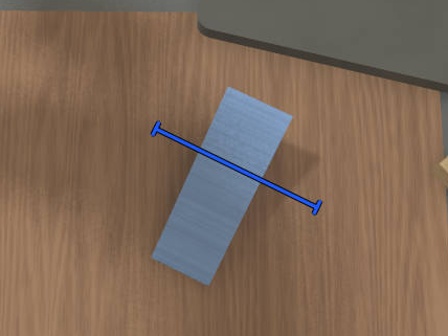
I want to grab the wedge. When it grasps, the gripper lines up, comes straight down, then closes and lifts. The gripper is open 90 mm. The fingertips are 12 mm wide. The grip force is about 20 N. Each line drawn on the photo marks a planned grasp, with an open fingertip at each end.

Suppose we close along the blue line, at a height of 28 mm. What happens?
It's held firmly, and lifts cleanly.
